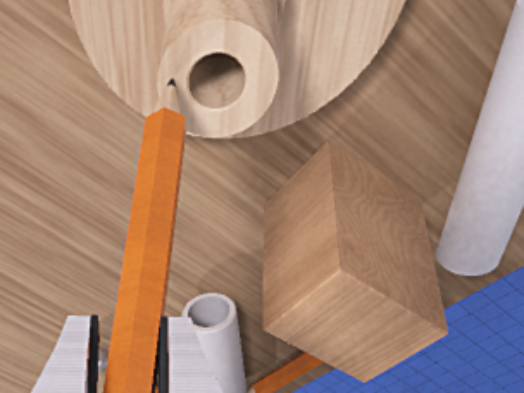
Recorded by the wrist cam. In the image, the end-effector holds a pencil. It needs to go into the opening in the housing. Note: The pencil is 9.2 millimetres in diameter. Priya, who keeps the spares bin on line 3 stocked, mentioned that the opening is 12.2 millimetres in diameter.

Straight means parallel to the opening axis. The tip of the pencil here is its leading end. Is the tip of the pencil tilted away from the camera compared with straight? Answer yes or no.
no
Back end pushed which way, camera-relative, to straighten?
Toward the camera.
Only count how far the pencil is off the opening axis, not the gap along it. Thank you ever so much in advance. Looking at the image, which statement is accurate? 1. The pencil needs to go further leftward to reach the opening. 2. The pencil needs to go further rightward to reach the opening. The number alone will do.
2
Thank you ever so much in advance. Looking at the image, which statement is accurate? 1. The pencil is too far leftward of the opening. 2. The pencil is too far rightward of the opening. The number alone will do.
1
